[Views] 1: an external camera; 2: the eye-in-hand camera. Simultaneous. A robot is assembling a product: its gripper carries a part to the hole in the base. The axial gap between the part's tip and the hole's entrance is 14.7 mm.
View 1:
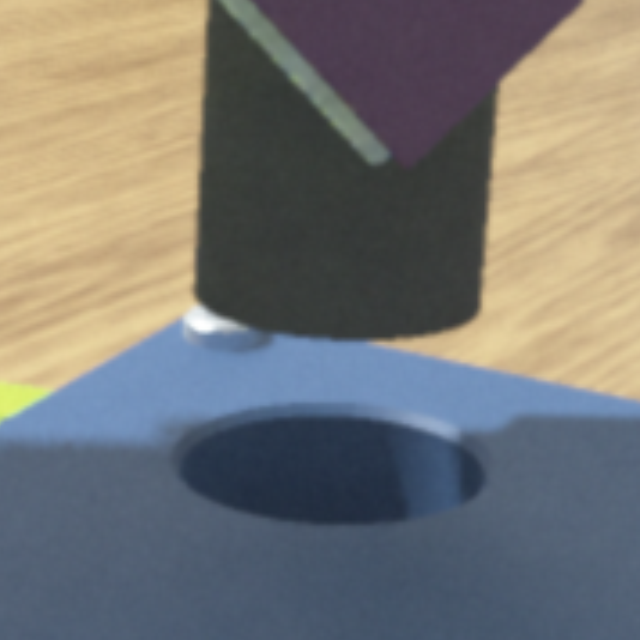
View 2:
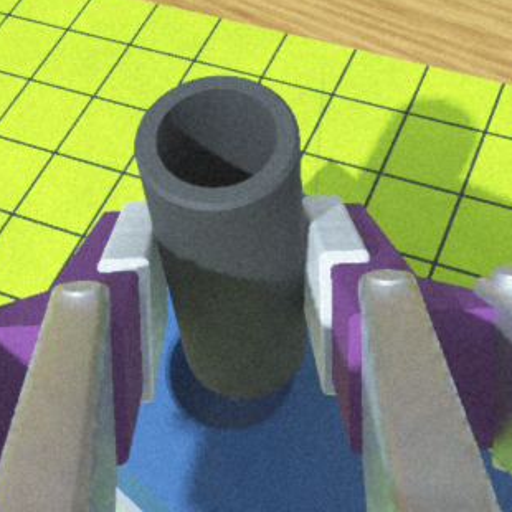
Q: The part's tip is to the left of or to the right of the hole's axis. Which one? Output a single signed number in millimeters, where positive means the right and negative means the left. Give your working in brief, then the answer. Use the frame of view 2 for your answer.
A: Leading end at (245, 339), hole at (232, 365)
Gap along the axis ≈ 14.7 mm
Pushed straight in, it lands at (246, 369)
Its miss has a component of 13.7 px to the right
Scale that way ≈ 5.13 px/mm
Offset = 13.7 / 5.13 = 2.7 mm
So: 2.7
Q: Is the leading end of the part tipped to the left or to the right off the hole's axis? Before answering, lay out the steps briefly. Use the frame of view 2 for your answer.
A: Leading end at (245, 339)
50 mm back along its center line: (224, 192)
If it were straight, that would be at (244, 203)
The difference has a component of 19.1 px to the left
At about 6.88 px/mm, that's 19.1 / 6.88 = 2.8 mm
Its tail end leans asin(2.8 / 50) = 3° that way, so its leading end points to the right
So: right
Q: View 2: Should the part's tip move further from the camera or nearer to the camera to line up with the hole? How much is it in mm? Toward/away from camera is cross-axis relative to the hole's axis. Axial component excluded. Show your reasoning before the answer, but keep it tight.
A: View 2: leading end at (245, 339), hole at (232, 365)
View 1: leading end at (337, 299), hole at (332, 461)
Let g be the gap along the axis, d the offset away from view 2's camera, and s the offset to the right in view 2
s ≈ 2.7 mm
In view 2 it looks 4.5 mm out along the axis: 0.37 g + 0.93 d - 0.02 s = 4.5
In view 1 it looks 12.6 mm out along the axis: 0.93 g + 0.1 d - 0.36 s = 12.6
Solving: g = 14.7 mm, d = -0.9 mm
So: further, 0.9 mm
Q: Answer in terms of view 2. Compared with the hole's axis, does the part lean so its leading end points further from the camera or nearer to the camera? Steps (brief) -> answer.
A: If it were straight, the part would be seen about 23° from end-on
It's seen about 25° from end-on
Its tail end leans 25 - 23 = 2° further from the camera, so its leading end points nearer to the camera
So: nearer
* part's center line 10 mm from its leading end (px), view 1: (345, 173)
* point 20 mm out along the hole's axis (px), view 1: (342, 222)
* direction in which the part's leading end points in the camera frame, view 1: [-0.04, 0.89, 0.45]
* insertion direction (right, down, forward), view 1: [-0.01, 0.87, 0.50]
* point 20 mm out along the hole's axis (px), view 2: (230, 324)
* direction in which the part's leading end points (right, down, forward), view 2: [0.03, 0.60, 0.80]
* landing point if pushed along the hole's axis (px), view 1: (330, 474)
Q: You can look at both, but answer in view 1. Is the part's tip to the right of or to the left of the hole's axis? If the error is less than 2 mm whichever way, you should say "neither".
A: neither
